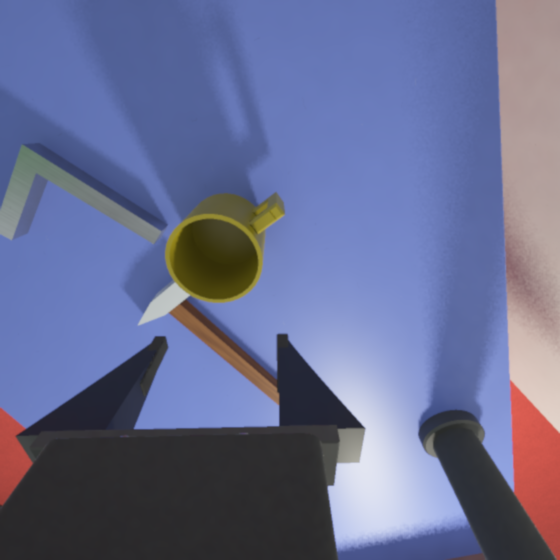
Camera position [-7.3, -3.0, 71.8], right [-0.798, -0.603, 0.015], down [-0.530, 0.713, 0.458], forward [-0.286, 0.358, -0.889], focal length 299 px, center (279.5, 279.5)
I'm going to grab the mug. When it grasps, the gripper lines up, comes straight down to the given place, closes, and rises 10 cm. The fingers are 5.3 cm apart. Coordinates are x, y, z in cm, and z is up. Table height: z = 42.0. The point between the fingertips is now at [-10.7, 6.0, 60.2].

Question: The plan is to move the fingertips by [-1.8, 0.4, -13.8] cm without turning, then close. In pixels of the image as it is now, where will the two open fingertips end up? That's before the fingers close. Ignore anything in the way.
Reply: [231, 257] and [288, 256]

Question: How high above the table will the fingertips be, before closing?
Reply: 4.4 cm

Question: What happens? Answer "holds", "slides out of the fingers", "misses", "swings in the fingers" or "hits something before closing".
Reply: holds
